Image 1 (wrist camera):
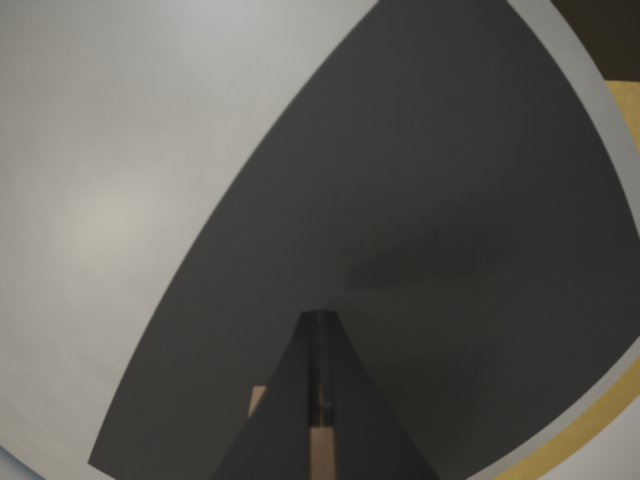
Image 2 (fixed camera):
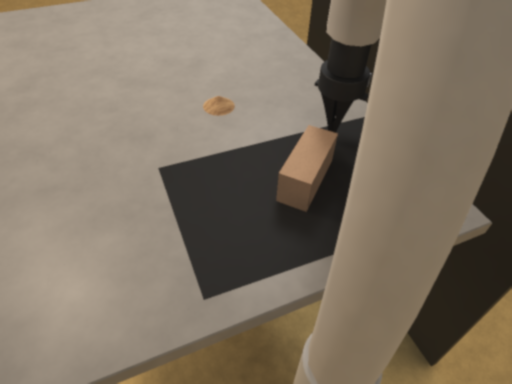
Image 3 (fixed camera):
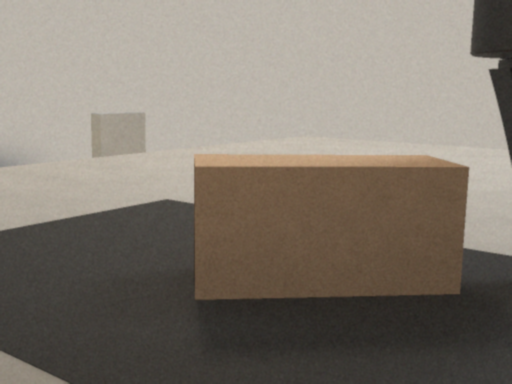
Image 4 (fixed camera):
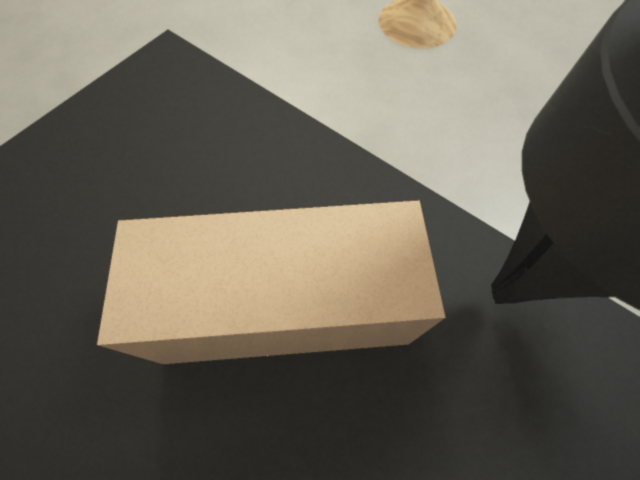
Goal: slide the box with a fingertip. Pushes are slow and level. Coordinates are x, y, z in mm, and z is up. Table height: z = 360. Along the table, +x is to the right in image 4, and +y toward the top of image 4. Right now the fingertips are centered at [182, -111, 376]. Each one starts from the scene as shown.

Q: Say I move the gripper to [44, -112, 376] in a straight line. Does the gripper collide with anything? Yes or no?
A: Yes

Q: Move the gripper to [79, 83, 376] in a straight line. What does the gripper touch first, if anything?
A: Nothing

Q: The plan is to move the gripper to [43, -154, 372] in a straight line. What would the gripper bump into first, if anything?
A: The box

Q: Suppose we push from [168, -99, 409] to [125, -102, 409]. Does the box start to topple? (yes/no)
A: no

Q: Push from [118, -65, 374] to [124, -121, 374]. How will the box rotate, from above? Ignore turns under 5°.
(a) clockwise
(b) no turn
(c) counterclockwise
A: a

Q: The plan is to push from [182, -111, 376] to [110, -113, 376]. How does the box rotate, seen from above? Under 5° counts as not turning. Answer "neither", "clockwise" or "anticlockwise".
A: neither

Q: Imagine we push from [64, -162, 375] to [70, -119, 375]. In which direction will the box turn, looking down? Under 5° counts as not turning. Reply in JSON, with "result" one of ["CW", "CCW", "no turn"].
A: {"result": "no turn"}

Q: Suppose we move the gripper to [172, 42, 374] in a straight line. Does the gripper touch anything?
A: No.

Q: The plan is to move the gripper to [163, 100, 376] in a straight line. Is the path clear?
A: Yes

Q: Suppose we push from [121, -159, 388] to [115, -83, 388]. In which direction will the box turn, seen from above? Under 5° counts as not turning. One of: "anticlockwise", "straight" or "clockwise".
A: anticlockwise
